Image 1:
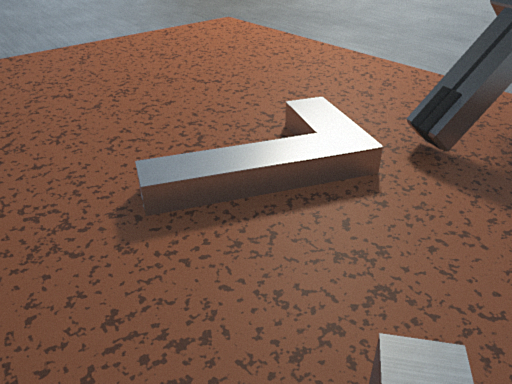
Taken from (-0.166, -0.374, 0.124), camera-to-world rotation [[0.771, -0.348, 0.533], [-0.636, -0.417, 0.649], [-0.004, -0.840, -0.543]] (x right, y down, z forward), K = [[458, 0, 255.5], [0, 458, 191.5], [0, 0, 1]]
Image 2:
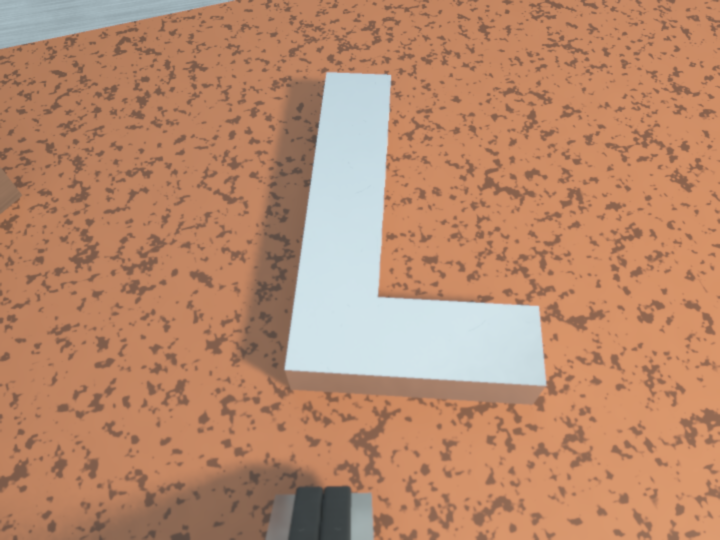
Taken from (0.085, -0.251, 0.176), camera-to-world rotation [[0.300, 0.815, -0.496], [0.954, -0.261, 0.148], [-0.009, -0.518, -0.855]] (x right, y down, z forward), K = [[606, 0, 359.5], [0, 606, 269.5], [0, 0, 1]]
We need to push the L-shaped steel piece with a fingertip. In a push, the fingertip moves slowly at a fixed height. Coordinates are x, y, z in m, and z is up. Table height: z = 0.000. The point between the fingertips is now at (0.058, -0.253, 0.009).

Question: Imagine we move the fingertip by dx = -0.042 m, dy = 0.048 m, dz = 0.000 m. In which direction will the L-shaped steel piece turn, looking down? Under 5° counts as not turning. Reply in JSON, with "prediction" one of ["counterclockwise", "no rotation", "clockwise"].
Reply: {"prediction": "counterclockwise"}

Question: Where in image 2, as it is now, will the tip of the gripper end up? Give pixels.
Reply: (441, 328)

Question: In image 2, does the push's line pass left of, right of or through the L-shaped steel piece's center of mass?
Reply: Right of it
